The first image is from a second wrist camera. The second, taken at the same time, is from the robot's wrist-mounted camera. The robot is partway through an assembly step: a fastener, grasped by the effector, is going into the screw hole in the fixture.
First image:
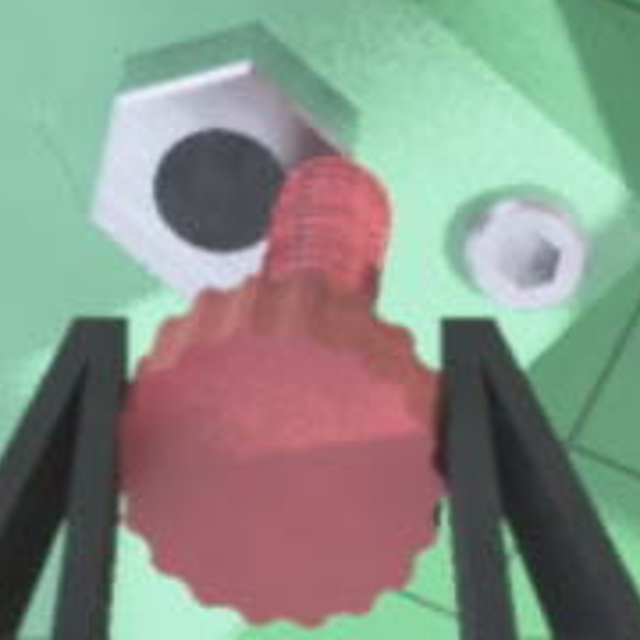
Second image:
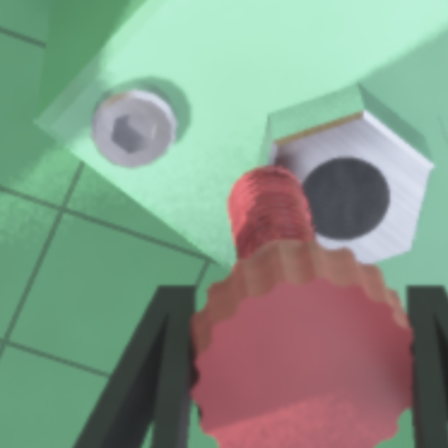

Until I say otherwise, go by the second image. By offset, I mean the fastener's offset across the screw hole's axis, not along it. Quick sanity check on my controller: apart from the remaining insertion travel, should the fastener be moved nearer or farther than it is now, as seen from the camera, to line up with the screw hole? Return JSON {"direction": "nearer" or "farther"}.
{"direction": "farther"}
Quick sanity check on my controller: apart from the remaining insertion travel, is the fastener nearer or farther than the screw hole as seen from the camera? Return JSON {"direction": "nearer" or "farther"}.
{"direction": "nearer"}
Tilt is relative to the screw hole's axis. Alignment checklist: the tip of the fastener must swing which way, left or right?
right
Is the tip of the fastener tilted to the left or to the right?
The tip is tilted to the left.
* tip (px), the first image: (336, 206)
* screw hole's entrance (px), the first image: (220, 191)
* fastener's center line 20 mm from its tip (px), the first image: (282, 450)
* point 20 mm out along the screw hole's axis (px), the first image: (172, 431)
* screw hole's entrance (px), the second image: (344, 199)
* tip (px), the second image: (266, 199)
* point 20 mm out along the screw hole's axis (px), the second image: (376, 361)
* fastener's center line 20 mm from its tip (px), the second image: (302, 361)
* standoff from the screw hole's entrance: 0.3 mm
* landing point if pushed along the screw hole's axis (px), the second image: (265, 197)
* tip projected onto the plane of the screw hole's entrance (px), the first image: (336, 203)
